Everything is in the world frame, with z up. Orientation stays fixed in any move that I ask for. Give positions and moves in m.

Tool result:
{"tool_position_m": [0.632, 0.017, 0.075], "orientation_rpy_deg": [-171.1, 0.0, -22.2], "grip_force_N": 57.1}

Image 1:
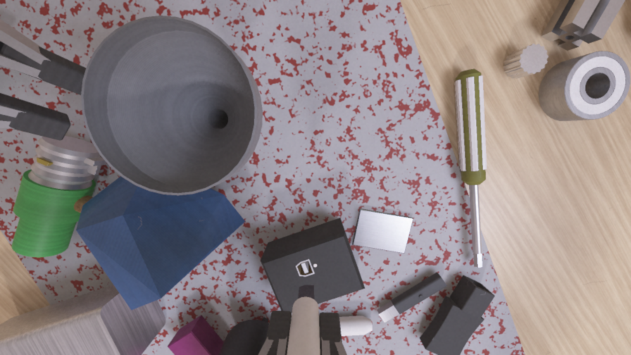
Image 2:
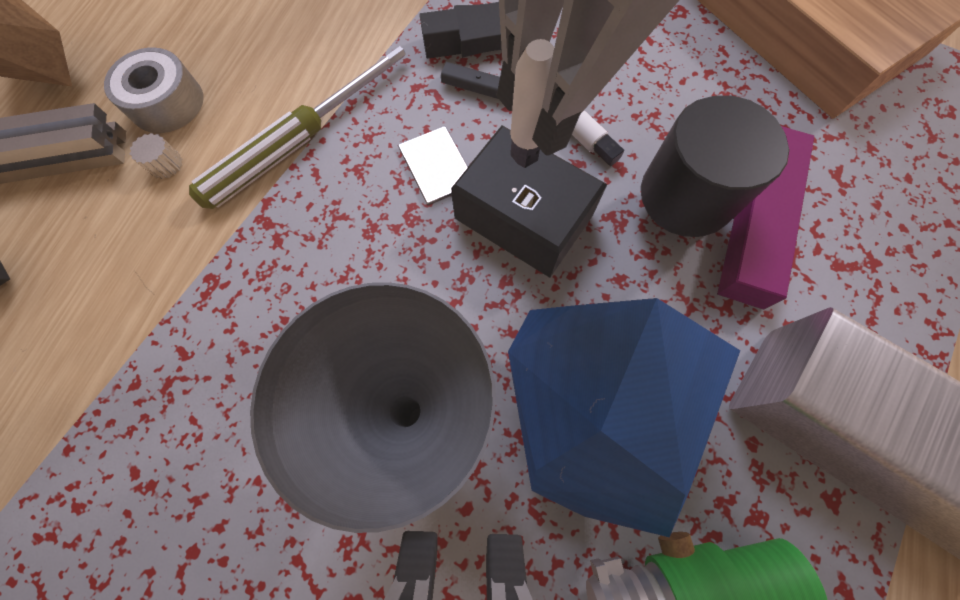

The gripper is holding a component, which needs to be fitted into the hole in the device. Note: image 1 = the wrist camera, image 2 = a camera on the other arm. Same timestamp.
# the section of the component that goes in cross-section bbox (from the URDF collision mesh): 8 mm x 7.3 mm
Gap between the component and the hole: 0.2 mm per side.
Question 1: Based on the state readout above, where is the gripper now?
[0.632, 0.017, 0.075]
